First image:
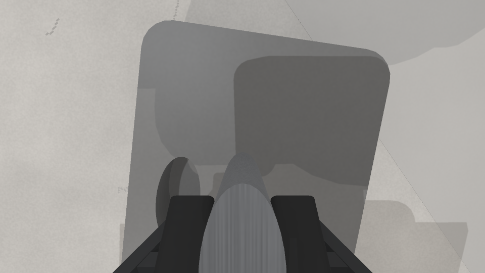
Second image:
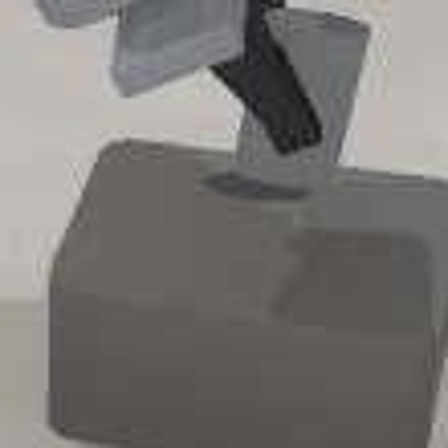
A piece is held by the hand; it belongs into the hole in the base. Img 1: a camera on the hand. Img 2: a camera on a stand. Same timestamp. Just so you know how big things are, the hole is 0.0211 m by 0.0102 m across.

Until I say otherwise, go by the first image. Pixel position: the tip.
(242, 202)
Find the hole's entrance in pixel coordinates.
(177, 200)
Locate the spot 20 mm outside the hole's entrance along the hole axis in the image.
(158, 240)
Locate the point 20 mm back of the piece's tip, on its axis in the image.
(242, 236)
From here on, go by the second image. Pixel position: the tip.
(282, 174)
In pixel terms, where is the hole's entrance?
(257, 186)
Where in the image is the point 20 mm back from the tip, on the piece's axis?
(303, 84)
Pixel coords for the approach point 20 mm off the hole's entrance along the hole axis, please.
(264, 101)
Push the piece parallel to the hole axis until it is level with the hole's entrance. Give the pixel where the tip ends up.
(278, 229)
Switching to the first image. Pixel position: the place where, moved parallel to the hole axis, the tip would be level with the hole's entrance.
(241, 182)
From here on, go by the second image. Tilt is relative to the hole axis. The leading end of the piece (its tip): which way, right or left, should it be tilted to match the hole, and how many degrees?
Right, 7°
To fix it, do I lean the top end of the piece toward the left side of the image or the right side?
Left side
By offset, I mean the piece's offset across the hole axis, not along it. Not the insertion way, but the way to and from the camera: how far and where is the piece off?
14.7 mm too close to the camera
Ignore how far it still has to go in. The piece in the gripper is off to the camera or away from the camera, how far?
To the camera, 14.7 mm.
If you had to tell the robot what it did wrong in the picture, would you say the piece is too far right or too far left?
I'd say it's too far right.
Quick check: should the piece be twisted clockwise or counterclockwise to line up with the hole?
clockwise
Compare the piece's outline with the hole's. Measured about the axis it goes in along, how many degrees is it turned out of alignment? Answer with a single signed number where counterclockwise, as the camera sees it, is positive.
+8 degrees
